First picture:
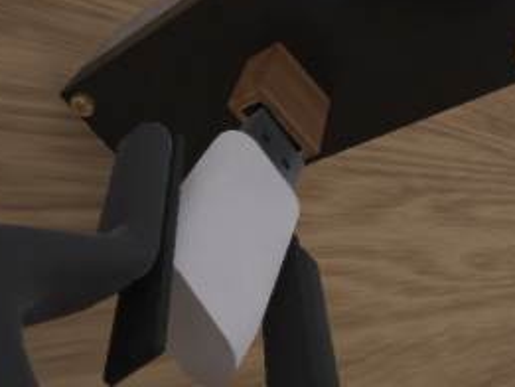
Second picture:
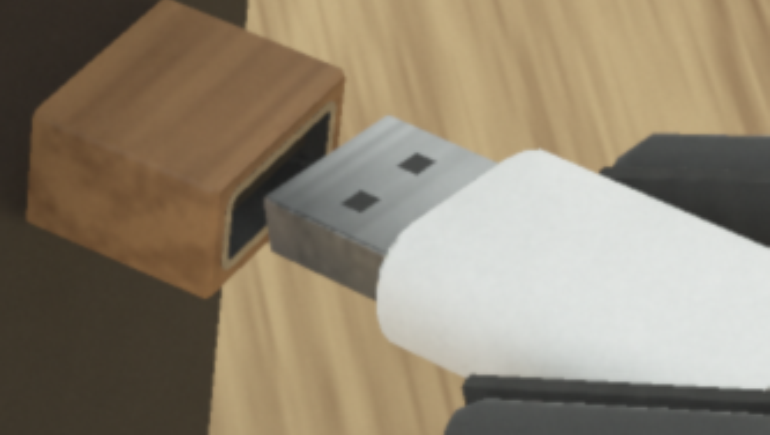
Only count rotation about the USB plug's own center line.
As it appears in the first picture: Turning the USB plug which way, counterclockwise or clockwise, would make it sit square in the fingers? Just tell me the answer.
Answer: clockwise

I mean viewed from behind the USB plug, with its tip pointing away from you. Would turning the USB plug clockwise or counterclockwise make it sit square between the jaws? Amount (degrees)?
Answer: 3 degrees clockwise

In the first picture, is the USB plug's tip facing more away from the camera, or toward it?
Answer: away
